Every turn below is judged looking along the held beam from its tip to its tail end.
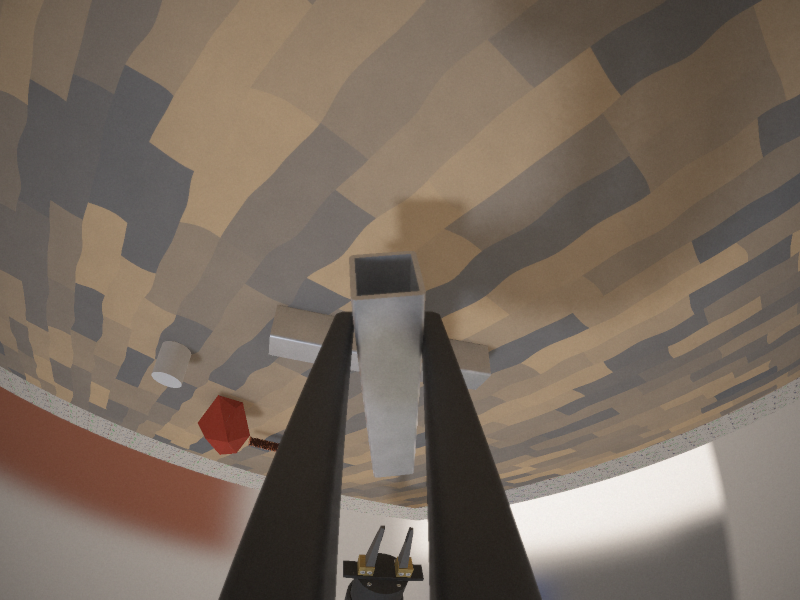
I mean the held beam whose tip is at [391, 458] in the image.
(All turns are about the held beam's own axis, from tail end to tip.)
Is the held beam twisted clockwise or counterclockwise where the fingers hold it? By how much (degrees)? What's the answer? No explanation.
clockwise, 7 degrees

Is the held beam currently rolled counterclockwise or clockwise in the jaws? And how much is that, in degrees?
clockwise, 7 degrees
